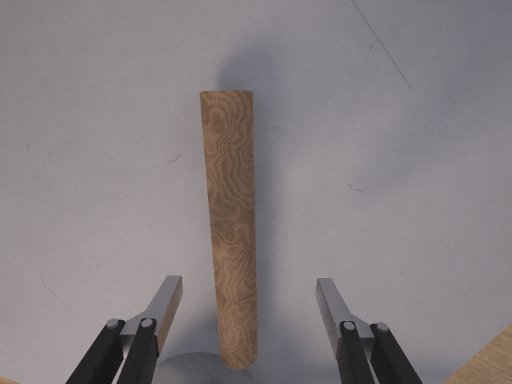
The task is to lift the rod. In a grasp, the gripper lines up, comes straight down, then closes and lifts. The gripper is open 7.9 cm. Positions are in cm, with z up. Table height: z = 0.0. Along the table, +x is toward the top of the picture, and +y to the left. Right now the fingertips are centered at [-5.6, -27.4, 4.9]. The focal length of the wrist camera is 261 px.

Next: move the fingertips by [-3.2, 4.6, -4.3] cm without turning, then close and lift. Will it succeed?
No

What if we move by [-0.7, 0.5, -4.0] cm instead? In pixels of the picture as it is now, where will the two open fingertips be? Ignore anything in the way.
[190, 257] and [296, 259]

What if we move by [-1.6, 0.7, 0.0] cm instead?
[173, 307] and [303, 309]
